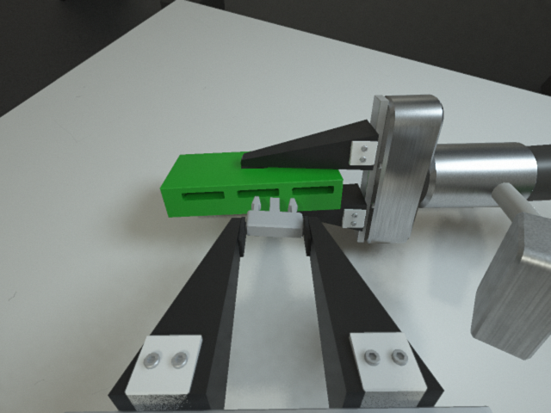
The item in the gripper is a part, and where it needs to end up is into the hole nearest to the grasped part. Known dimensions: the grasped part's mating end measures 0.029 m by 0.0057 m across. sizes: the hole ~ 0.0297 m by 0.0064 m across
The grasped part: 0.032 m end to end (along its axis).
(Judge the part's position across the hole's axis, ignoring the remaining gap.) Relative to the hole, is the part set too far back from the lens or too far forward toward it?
Too far forward toward the lens, 3.4 mm.
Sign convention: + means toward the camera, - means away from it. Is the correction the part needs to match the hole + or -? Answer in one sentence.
The correction is -.
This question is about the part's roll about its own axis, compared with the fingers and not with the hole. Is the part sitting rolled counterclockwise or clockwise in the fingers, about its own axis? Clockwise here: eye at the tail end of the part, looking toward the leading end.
clockwise
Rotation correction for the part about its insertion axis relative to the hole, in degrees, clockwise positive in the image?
-5.9
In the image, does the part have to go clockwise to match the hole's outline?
No.
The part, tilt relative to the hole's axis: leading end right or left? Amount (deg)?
right, 1.5 deg
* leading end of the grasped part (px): (274, 201)
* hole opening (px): (258, 193)
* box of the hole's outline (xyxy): [236, 188, 279, 198]
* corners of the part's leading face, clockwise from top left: (254, 196), (294, 198), (293, 205), (254, 203)
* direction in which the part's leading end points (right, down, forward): [-0.01, -0.56, 0.83]
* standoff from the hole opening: 15.8 mm
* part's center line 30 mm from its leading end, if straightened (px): (276, 229)
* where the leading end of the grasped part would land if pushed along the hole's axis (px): (273, 188)
